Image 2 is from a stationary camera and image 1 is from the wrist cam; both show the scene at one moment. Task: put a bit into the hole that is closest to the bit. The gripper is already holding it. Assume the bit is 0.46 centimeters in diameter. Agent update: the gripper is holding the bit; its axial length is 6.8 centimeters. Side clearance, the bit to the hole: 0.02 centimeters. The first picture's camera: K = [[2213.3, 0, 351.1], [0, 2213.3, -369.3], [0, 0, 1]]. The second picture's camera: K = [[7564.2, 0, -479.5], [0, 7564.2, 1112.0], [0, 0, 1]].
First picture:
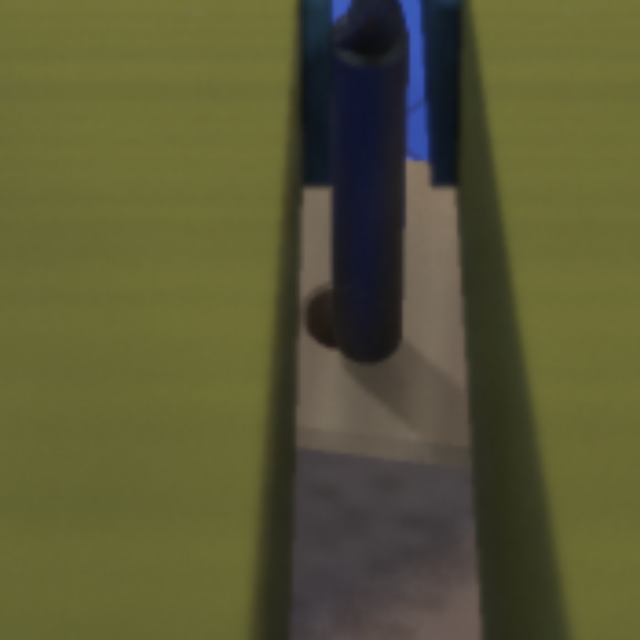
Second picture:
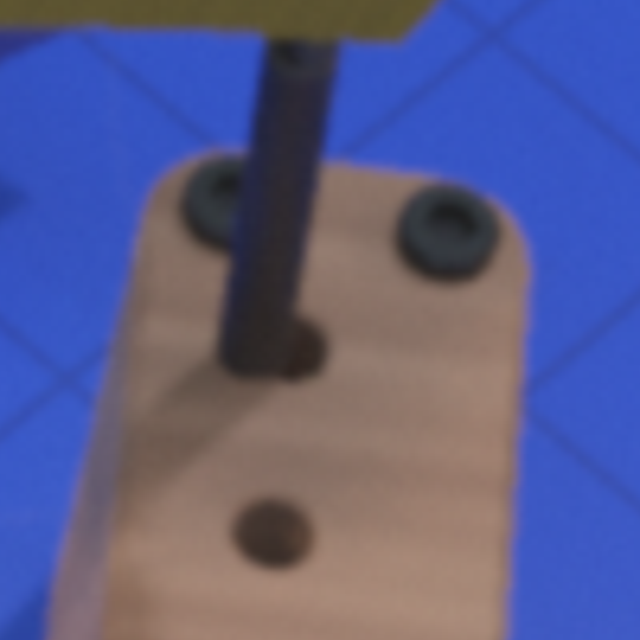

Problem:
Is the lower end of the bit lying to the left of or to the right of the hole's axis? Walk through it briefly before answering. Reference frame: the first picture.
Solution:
Bottom at (367, 337), hole at (342, 315)
Gap along the axis ≈ 1.2 mm
Pushed straight in, it lands at (366, 348)
Its miss has a component of 26.0 px to the right
Scale that way ≈ 14.98 px/mm
Offset = 26.0 / 14.98 = 1.7 mm
Answer: Right
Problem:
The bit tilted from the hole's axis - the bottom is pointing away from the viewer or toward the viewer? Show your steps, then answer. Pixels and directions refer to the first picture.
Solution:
If it were straight, the bit would be seen about 36° from end-on
It's seen about 33° from end-on
Its rear end leans 36 - 33 = 3° toward the viewer, so its bottom points away from the viewer
Answer: Away
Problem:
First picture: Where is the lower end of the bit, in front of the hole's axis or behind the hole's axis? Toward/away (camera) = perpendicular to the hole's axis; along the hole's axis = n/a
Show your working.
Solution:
The first picture: bottom at (367, 337), hole at (342, 315)
The second picture: bottom at (251, 355), hole at (288, 346)
Let g be the gap along the axis, d the offset away from the first picture's camera, and s the offset to the right in the first picture
s ≈ 1.7 mm
In the first picture it looks -1.3 mm out along the axis: 0.59 g + 0.81 d - 0.01 s = -1.3
In the second picture it looks -2.0 mm across the axis (right is positive): 0.97 d + 0.24 s = -2.0
Solving: g = 1.2 mm, d = -2.5 mm
Answer: In front
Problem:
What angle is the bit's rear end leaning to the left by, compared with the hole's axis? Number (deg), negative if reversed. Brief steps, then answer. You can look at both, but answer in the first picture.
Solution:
Bottom at (367, 337)
30 mm back along its center line: (369, 40)
If it were straight, that would be at (383, 19)
The difference has a component of 12.9 px to the left
At about 17.36 px/mm, that's 12.9 / 17.36 = 0.7 mm
Its rear end leans asin(0.7 / 30) = 1° that way, so its bottom points to the right
Answer: 1
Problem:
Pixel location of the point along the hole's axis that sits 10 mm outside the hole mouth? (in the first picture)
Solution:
(345, 219)
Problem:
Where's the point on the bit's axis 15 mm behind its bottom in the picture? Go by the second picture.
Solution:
(275, 207)
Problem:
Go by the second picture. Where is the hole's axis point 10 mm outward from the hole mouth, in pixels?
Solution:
(314, 252)
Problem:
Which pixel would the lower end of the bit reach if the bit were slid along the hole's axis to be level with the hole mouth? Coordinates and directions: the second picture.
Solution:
(248, 367)
